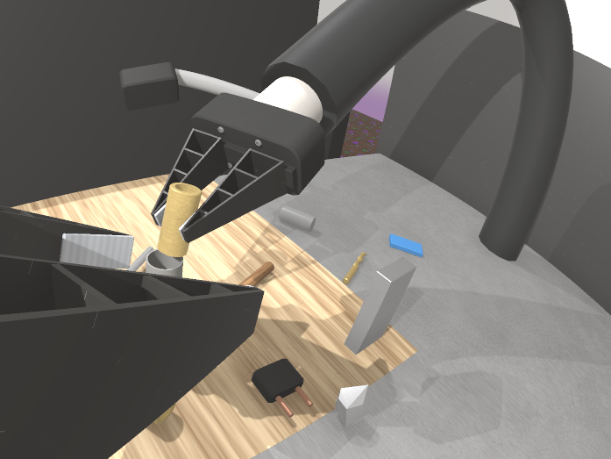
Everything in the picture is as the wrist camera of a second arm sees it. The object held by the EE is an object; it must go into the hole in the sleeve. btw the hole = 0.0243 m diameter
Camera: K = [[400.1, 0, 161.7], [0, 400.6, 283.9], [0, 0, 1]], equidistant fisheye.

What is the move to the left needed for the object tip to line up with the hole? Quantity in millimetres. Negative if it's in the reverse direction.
+5.1
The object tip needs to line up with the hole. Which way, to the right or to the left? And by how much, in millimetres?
left, 5.1 mm
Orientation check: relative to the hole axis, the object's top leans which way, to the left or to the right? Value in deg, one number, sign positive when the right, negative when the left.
+9.0
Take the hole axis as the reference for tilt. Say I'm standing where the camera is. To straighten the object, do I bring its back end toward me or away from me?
Toward
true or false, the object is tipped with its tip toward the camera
true
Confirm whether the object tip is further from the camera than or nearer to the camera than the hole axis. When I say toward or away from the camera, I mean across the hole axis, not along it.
further
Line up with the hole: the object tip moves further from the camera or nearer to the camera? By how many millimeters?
nearer, 4.8 mm
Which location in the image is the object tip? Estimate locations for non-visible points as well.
(172, 249)
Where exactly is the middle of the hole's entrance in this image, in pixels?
(164, 258)
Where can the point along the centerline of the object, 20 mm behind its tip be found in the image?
(177, 224)
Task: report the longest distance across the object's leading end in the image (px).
30 px
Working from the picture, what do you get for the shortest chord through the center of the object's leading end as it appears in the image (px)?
14 px
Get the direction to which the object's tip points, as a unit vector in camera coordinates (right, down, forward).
[-0.19, 0.82, 0.54]
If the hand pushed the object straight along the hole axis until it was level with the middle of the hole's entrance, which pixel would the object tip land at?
(171, 255)
